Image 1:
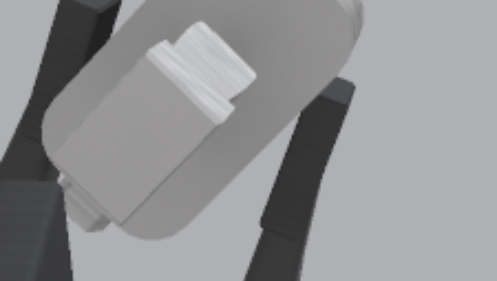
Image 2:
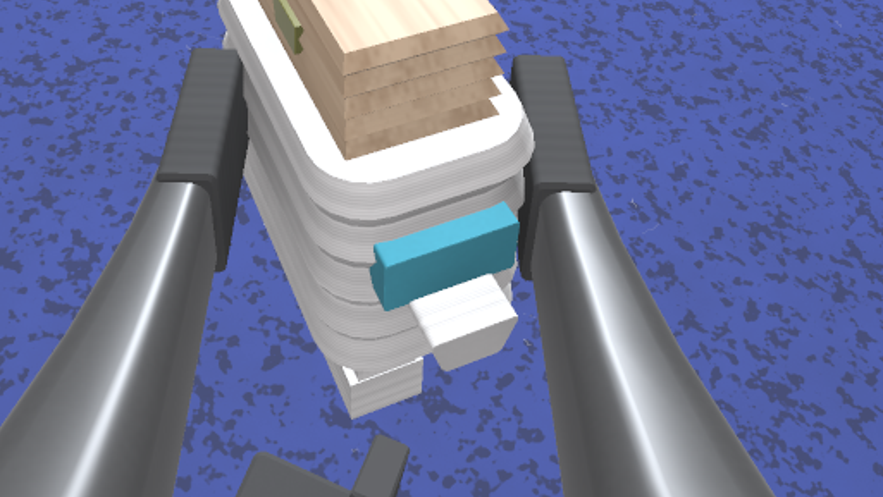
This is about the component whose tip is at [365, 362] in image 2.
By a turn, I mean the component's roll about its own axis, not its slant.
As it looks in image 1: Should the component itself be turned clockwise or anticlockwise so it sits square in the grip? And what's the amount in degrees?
anticlockwise, 23.8 degrees
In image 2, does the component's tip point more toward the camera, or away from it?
away
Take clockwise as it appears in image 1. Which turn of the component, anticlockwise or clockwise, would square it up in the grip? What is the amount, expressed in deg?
anticlockwise, 23.8 degrees
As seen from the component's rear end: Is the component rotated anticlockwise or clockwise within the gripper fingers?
anticlockwise
